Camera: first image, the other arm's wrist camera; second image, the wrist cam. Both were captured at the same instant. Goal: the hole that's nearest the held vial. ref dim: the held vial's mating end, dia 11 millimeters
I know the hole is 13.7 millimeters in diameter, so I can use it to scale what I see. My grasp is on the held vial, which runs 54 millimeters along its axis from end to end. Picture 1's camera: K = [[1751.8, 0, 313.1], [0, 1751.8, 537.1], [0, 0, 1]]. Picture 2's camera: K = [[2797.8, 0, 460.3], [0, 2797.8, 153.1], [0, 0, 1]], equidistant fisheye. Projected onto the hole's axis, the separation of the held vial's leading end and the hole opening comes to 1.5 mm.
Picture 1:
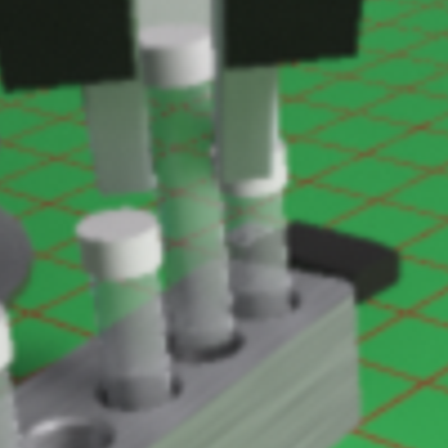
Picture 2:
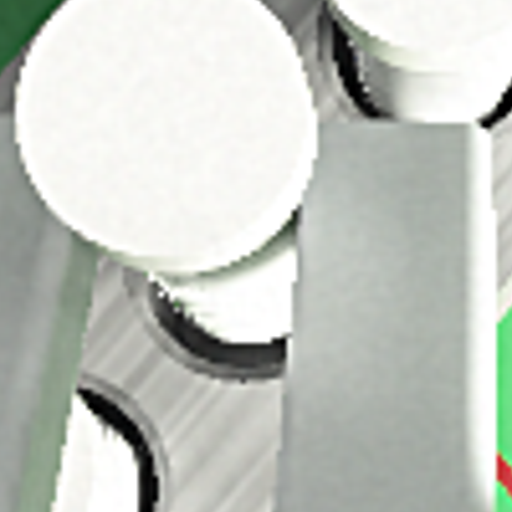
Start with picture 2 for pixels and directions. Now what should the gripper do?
It's lined up and straight, so slide it straight in.
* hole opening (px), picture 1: (202, 344)
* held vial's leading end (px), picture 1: (203, 336)
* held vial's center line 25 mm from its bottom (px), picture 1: (188, 204)
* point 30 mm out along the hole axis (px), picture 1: (185, 186)
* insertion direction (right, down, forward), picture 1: [0.06, 0.84, 0.54]
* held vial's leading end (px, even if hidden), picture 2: (247, 258)
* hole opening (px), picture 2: (244, 261)
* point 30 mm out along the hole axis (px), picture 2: (204, 199)
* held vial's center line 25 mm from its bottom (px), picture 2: (215, 203)
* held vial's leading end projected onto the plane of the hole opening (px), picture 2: (248, 261)
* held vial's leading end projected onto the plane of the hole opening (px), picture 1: (203, 344)
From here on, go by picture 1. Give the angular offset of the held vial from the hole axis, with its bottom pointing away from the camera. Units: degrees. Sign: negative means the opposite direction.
-1
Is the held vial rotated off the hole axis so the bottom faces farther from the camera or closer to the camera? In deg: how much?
1 degree closer
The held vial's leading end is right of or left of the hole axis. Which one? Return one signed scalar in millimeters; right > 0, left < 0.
0.3
